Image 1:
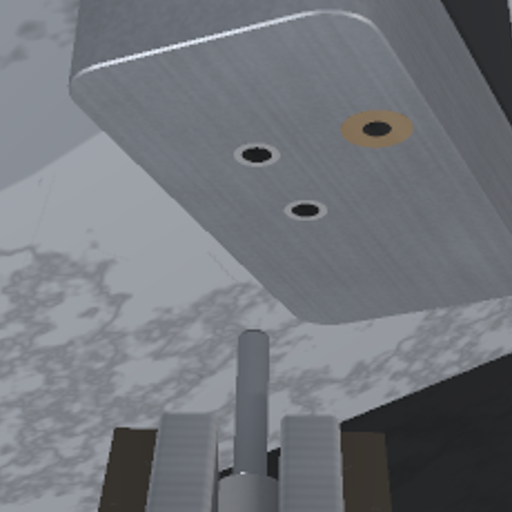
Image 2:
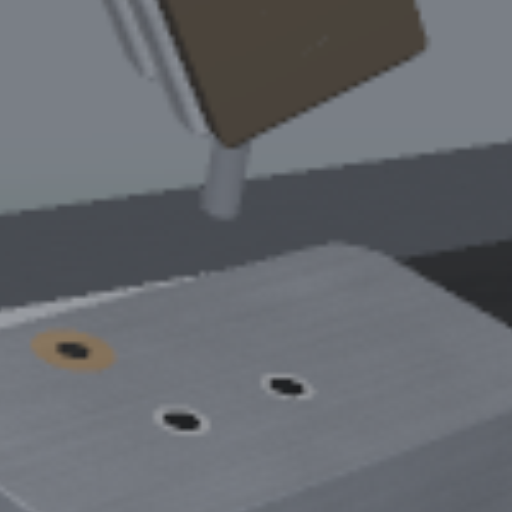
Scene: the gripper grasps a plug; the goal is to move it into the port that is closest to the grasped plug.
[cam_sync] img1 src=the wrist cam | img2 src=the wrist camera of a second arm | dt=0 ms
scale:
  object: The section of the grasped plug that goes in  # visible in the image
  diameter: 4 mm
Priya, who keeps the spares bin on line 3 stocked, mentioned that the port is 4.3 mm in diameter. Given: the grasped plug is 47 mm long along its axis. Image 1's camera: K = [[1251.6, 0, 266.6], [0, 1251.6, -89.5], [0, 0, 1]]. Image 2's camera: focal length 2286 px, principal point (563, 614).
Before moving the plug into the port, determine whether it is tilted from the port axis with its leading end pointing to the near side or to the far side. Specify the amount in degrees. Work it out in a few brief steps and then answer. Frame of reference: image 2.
Leading end at (218, 214)
10 mm back along its center line: (235, 128)
If it were straight, that would be at (235, 127)
The difference has a component of 0.5 px to the near side
At about 3.5 px/mm, that's 0.5 / 3.5 = 0.1 mm
Its rear end leans asin(0.1 / 10) = 1° that way, so its leading end points to the far side
Answer: far side, 1°

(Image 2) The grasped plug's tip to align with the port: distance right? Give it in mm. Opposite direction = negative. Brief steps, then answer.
Leading end at (218, 214), port at (181, 421)
Gap along the axis ≈ 25.9 mm
Pushed straight in, it lands at (176, 421)
Its miss has a component of 5.3 px left
Scale that way ≈ 8.96 px/mm
Offset = 5.3 / 8.96 = 0.6 mm
Answer: 0.6
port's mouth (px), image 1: (256, 154)
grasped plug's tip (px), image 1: (253, 333)
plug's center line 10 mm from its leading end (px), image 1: (251, 414)
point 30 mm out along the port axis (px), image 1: (253, 368)
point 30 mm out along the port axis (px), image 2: (230, 178)
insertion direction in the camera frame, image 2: [-0.26, 0.82, 0.51]
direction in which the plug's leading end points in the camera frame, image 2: [-0.26, 0.81, 0.52]
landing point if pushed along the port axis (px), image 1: (256, 152)

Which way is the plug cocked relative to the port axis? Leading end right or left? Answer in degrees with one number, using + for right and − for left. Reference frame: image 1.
1
